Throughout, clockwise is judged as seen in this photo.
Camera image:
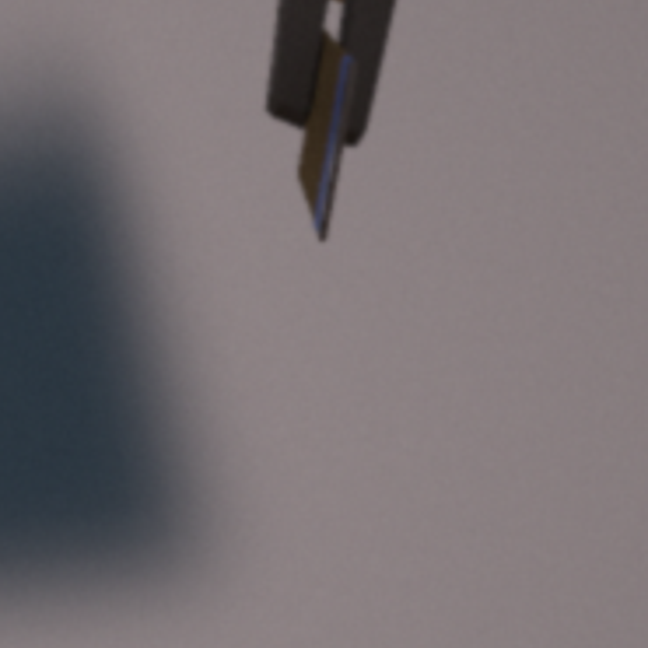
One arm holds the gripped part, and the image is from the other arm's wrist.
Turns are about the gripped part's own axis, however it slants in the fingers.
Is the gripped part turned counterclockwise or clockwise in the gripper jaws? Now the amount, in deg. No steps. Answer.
counterclockwise, 11 degrees
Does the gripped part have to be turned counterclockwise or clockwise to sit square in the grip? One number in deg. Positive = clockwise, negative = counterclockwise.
+11
